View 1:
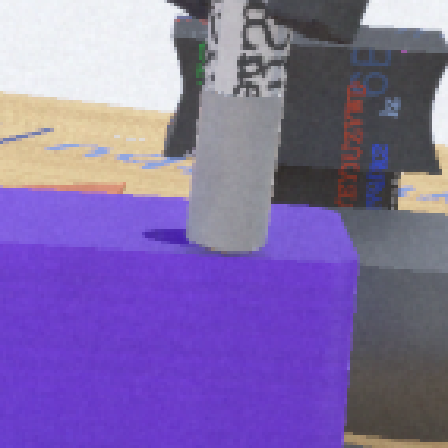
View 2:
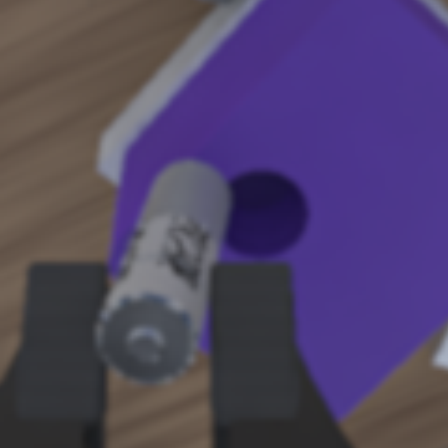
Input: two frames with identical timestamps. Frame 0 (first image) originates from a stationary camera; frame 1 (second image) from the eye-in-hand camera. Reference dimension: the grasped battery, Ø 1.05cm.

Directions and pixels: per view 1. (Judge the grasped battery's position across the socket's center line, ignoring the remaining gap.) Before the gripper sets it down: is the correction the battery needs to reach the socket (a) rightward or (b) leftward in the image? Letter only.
b
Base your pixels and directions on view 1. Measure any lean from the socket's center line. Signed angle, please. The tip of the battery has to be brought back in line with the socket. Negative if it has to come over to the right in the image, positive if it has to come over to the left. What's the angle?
-2°
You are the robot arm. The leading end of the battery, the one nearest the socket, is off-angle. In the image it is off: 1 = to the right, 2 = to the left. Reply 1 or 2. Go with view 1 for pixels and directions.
2
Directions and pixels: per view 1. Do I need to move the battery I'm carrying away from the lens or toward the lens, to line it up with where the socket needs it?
I need to move it away from the lens.
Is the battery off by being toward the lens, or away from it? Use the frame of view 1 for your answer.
Toward the lens, 9 mm.
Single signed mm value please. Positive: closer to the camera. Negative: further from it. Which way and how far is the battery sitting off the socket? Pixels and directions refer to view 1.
9
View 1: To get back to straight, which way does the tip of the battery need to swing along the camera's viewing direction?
Toward the camera
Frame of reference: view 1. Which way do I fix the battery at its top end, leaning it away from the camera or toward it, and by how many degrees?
Away from the camera, 6°
